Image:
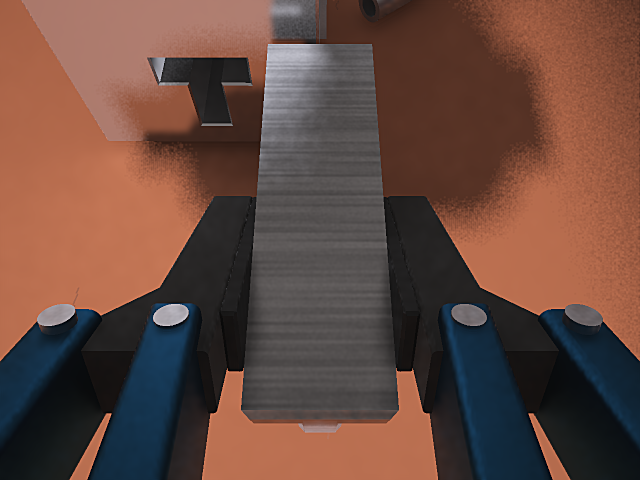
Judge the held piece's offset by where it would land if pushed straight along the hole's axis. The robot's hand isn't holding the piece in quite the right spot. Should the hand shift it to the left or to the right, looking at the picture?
It should shift it to the left.
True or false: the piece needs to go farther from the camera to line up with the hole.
True
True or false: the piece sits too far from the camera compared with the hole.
False
